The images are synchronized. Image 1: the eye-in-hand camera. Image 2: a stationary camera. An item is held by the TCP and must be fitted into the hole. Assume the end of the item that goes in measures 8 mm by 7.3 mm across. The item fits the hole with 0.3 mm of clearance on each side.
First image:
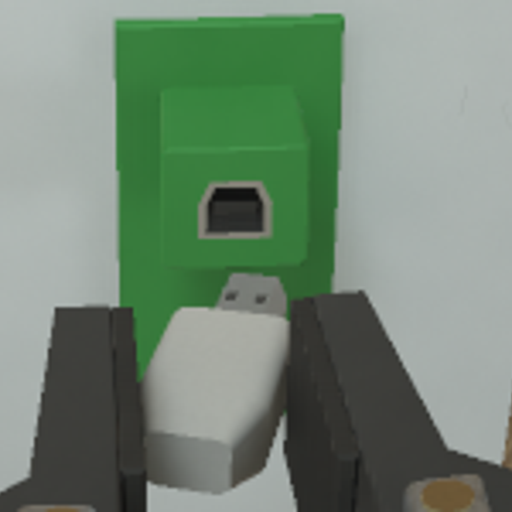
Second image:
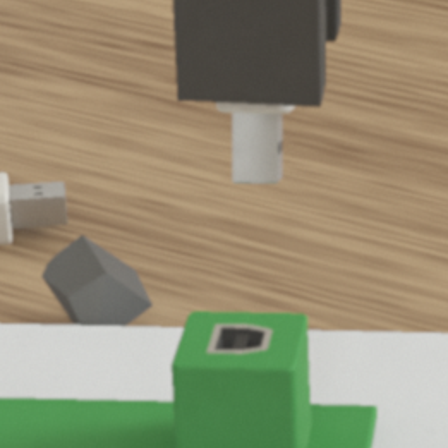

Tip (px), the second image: [258, 180]
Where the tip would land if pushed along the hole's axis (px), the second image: [265, 341]
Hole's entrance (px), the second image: [240, 339]
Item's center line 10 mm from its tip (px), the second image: [258, 120]
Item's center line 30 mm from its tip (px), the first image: [196, 440]
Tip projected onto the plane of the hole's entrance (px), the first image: [241, 185]
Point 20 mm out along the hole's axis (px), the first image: [243, 282]

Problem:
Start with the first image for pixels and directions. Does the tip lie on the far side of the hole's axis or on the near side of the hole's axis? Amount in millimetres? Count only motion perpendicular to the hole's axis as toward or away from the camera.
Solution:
Near side, 4 mm

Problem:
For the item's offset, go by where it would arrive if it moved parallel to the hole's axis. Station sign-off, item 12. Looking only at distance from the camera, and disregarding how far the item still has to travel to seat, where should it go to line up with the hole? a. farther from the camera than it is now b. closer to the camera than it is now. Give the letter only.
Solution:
a
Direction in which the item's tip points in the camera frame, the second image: [-0.03, 0.98, 0.19]
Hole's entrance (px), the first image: [235, 210]

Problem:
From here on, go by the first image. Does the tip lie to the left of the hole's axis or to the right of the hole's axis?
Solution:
Right

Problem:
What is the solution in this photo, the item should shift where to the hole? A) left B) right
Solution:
A
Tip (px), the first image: [254, 297]

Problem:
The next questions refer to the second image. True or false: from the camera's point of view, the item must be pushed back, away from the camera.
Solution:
True

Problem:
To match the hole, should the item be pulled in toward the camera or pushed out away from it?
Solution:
Pushed out
